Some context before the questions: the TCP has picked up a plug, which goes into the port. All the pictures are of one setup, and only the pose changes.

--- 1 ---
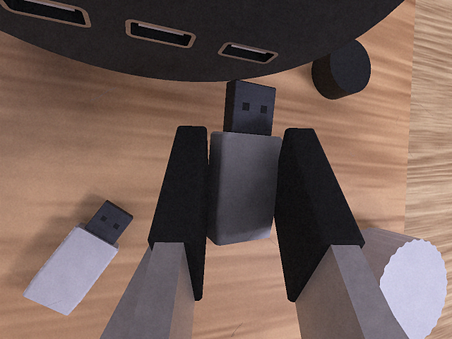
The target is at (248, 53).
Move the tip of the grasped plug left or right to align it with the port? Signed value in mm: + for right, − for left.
-1.2
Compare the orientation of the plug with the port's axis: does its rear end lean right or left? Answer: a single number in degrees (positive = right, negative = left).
-4
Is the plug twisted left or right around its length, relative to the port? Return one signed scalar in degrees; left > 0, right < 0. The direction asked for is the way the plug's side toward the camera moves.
-8
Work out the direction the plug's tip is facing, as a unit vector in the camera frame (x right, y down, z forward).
[0.08, -0.99, -0.13]

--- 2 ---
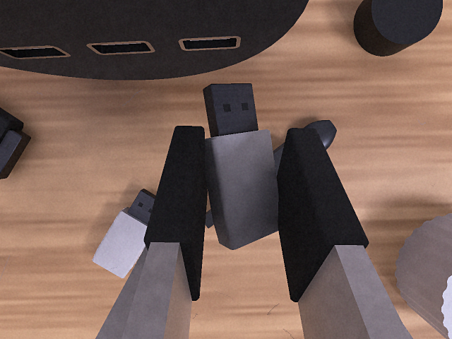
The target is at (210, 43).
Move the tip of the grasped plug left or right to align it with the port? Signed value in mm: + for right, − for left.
-3.7
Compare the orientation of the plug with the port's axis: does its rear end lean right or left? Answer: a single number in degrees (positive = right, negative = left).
6
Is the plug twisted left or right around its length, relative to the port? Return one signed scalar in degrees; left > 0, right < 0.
-31
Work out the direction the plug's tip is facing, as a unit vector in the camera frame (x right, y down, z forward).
[-0.16, -0.98, -0.11]

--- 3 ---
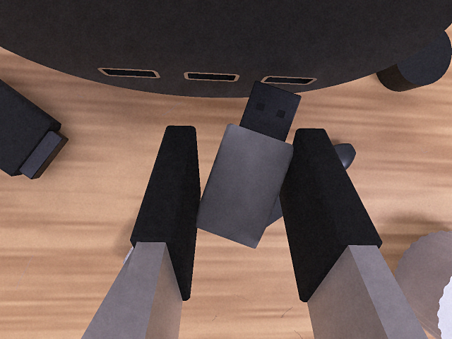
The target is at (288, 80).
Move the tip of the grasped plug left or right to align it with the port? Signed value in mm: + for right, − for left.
2.7
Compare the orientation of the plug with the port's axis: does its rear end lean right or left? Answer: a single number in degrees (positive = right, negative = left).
-18
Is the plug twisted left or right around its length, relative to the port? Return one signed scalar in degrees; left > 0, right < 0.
9
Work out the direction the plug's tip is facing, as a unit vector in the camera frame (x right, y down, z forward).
[0.34, -0.94, -0.05]

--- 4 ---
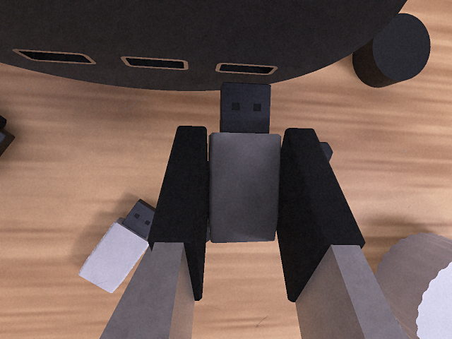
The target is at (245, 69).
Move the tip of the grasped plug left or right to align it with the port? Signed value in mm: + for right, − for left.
0.1
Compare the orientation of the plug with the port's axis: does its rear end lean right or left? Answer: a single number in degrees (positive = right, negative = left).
0
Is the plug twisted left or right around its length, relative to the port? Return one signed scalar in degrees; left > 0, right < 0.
0
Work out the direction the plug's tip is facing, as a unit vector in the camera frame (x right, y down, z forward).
[0.02, -1.00, -0.10]

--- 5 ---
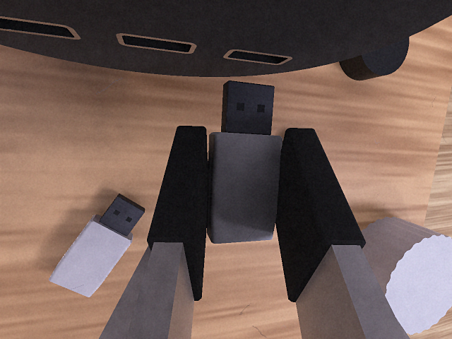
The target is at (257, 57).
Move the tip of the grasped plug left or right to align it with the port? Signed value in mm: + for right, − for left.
1.7
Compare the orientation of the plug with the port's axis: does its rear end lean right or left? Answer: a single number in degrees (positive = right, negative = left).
-1
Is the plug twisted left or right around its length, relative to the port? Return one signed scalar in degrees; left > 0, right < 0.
1
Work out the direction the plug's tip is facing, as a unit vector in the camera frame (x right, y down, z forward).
[0.05, -0.99, -0.13]

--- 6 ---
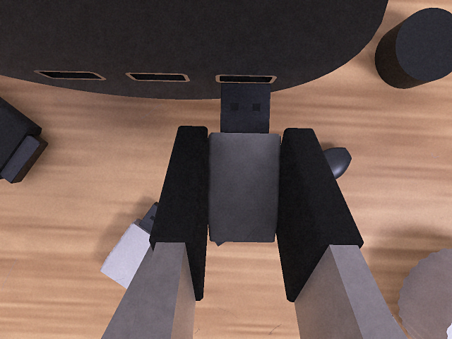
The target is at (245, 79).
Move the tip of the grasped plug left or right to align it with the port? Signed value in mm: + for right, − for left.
0.0
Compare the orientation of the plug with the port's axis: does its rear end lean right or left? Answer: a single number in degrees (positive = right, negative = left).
0
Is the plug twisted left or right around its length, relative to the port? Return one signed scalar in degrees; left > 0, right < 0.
0
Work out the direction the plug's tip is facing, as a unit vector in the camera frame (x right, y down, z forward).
[0.02, -1.00, -0.09]

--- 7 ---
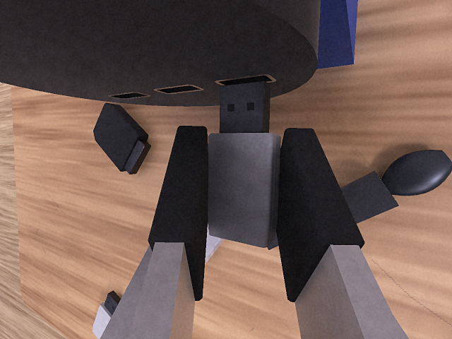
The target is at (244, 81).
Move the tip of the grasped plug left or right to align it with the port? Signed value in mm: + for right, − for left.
-0.1
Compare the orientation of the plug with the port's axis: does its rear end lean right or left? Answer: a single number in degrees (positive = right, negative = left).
0
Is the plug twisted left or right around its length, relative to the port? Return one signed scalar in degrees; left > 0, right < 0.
0
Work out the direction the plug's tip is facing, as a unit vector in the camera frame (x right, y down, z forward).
[0.02, -1.00, -0.09]

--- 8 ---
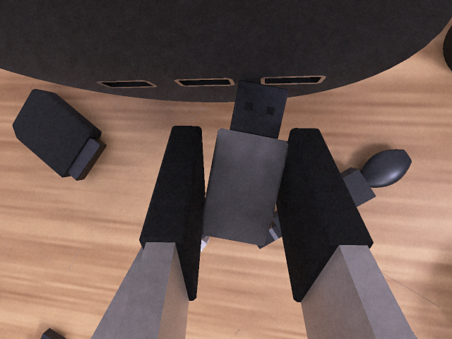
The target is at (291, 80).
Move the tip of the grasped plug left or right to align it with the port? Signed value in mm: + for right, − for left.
6.8
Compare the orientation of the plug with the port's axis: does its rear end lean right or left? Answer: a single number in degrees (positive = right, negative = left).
-10
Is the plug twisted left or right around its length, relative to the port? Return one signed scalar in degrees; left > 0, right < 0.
-10
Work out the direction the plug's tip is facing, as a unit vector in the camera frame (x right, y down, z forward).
[0.19, -0.97, -0.13]
